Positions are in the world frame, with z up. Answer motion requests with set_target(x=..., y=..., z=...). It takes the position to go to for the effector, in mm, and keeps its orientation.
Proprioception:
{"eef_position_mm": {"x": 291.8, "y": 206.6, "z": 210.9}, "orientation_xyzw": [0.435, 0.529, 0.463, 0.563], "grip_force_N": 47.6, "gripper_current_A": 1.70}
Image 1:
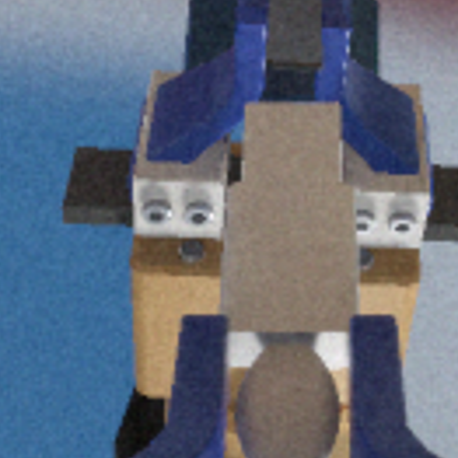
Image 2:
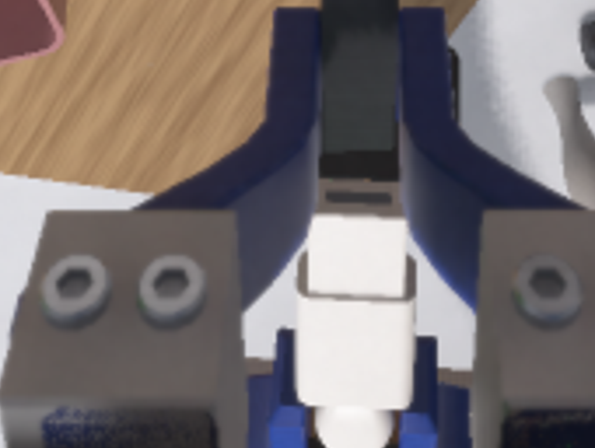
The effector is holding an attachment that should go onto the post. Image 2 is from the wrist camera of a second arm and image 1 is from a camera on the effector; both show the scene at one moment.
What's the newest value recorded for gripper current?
1.70 A

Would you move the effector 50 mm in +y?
set_target(x=291.8, y=256.6, z=210.9)
